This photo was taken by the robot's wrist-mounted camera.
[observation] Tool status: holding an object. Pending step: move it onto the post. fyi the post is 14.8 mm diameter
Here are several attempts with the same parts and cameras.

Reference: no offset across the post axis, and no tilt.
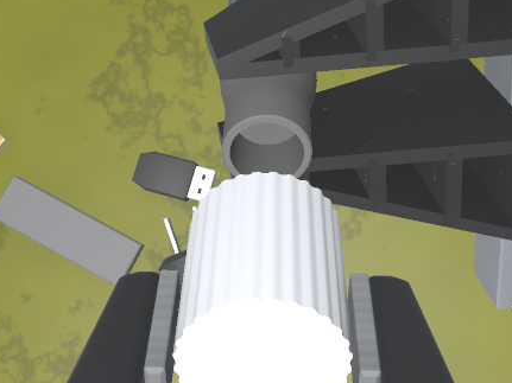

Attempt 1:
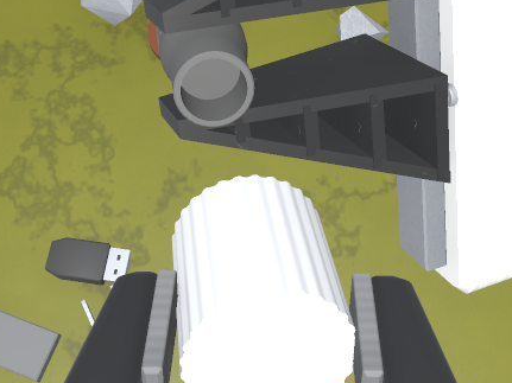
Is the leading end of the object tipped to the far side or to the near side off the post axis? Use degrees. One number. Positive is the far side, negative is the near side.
-7
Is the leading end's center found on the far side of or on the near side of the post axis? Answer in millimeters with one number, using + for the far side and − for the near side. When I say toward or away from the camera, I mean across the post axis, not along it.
8.7

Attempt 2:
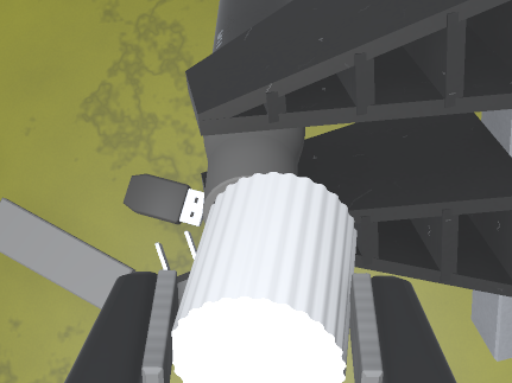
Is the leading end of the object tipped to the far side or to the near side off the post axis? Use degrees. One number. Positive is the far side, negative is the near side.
0
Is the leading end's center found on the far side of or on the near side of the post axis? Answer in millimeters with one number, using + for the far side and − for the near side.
-3.5

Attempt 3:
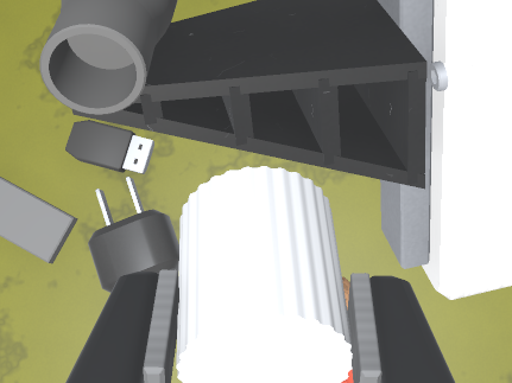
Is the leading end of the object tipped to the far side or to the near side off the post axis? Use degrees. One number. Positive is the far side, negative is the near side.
-7
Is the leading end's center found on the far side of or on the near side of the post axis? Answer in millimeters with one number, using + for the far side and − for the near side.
14.6

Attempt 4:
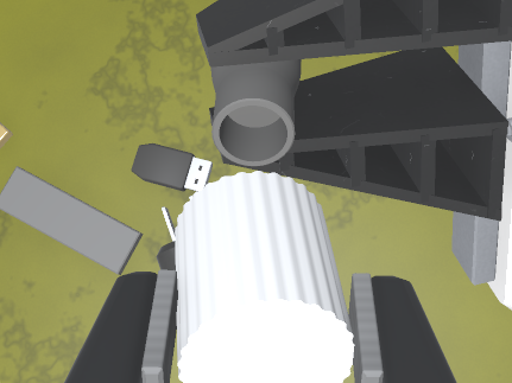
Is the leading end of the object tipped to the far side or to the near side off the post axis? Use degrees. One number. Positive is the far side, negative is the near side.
0
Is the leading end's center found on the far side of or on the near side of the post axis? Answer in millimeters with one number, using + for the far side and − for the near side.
-4.5
